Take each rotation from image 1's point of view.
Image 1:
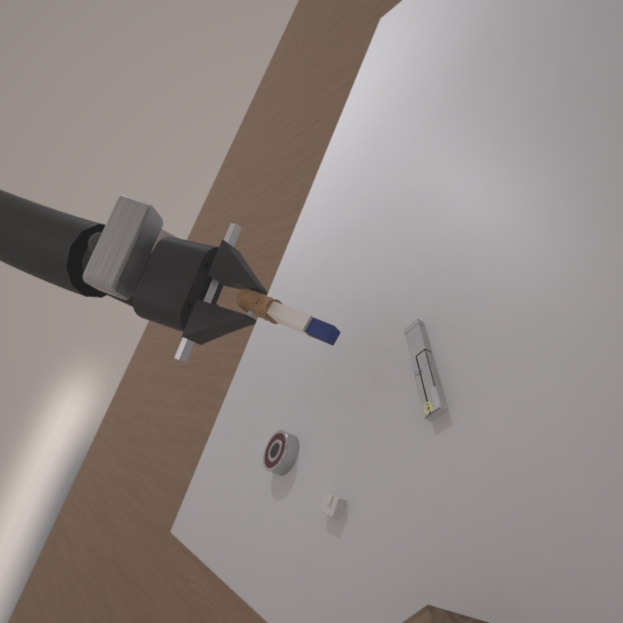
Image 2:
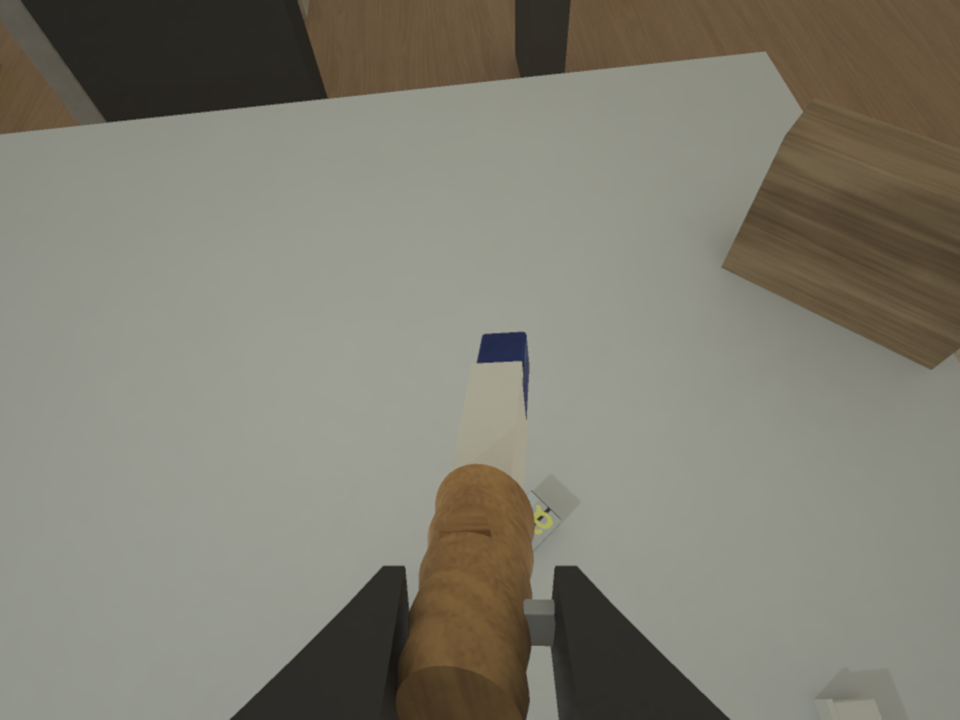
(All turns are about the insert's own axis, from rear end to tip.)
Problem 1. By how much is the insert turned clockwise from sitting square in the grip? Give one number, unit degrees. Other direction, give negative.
7
